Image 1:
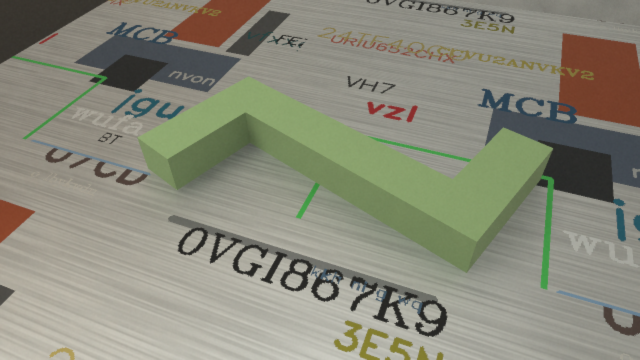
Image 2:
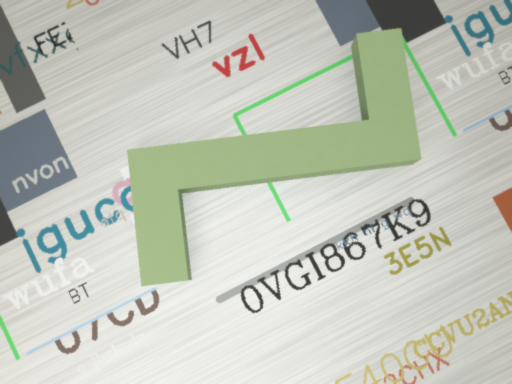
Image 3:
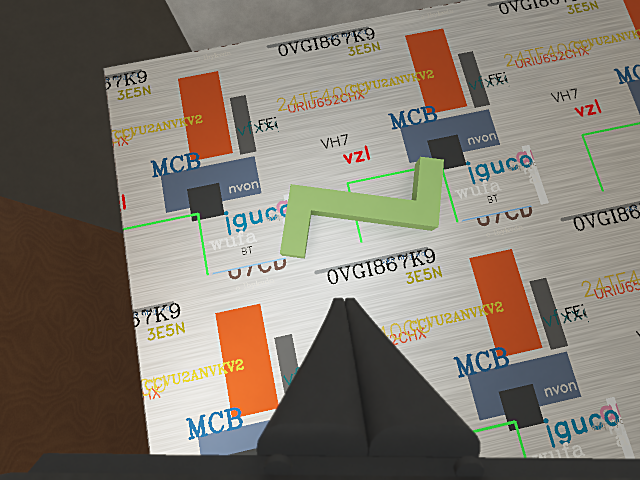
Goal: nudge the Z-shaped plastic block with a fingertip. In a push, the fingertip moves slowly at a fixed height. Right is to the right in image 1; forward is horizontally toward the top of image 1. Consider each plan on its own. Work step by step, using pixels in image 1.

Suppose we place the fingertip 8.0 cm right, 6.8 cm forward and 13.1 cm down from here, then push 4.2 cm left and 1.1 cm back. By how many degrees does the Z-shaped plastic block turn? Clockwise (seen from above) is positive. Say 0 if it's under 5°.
Center of mass: (340, 158)
Path: (380, 126) to (278, 144)
Looking along the push, its line passes 1.5 cm right of the center of mass.
Pushing on the right turns it counterclockwise.
Answer: -14

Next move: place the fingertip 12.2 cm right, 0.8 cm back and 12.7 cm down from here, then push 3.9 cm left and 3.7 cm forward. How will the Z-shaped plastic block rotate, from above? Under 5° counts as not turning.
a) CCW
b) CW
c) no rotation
Center of mass: (340, 158)
Path: (547, 271) to (397, 184)
The line of the push goes through the center of mass.
That leaves almost no lever to turn it.
Answer: c
